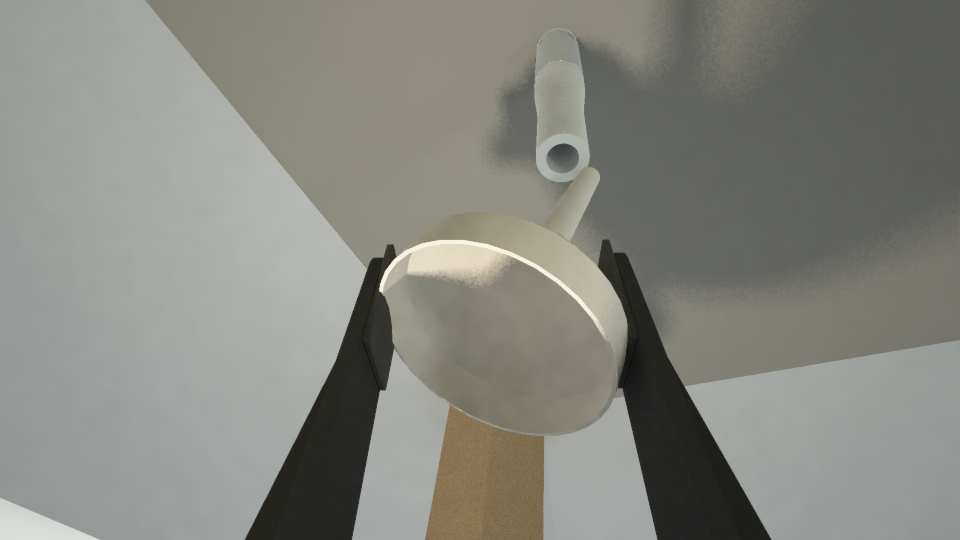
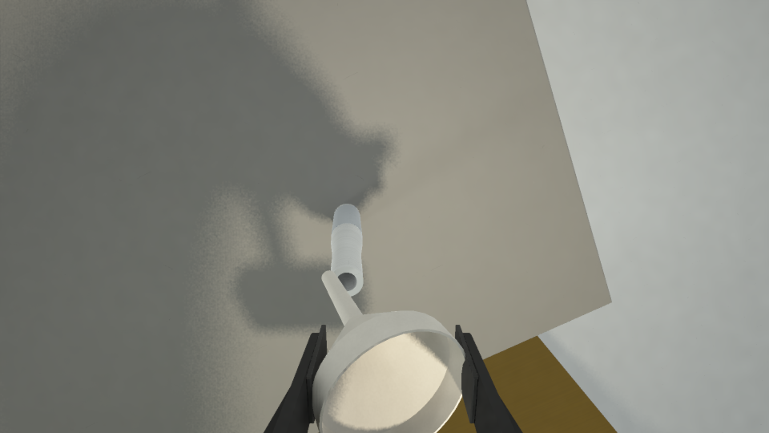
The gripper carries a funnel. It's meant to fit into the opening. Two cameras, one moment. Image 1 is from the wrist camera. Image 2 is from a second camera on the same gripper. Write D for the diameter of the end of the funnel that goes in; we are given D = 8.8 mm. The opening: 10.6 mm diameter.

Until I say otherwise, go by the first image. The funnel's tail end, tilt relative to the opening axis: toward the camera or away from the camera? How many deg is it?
toward, 7°

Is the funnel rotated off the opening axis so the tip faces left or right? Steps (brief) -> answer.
Tip at (589, 177)
50 mm back along its center line: (539, 261)
If it were straight, that would be at (602, 280)
The difference has a component of 61.2 px left
At about 4.15 px/mm, that's 61.2 / 4.15 = 14.7 mm
Its tail end leans asin(14.7 / 50) = 17° that way, so its tip points right
Final answer: right

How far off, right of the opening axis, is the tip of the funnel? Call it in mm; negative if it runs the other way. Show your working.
Tip at (589, 177), opening at (562, 158)
Gap along the axis ≈ 3.0 mm
Pushed straight in, it lands at (588, 172)
Its miss has a component of 24.6 px right
Scale that way ≈ 3.13 px/mm
Offset = 24.6 / 3.13 = 7.9 mm
Final answer: 7.9

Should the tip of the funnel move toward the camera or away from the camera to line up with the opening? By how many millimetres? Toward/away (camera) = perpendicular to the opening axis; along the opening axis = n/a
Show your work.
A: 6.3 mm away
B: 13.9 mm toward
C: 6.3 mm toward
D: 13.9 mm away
The first image: tip at (589, 177), opening at (562, 158)
The second image: tip at (328, 276), opening at (346, 281)
Let g be the gap along the axis, d the offset away from the first image's camera, and s the offset to the right in the first image
s ≈ 7.9 mm
In the first image it looks 6.5 mm out along the axis: 0.46 g + 0.88 d - 0.05 s = 6.5
In the second image it looks -2.6 mm out along the axis: 0.45 g - 0.87 d + 0.19 s = -2.6
Solving: g = 3.0 mm, d = 6.3 mm
Final answer: C
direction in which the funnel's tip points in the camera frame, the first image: [0.42, -0.56, 0.72]
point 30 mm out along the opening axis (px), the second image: (346, 313)
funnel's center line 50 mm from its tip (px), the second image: (363, 337)
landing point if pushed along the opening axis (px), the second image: (328, 274)

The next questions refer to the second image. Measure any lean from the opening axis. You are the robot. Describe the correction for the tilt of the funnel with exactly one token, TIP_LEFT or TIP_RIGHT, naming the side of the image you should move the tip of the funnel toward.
TIP_RIGHT

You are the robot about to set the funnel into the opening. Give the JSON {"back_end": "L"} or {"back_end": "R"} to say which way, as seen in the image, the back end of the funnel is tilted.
{"back_end": "R"}
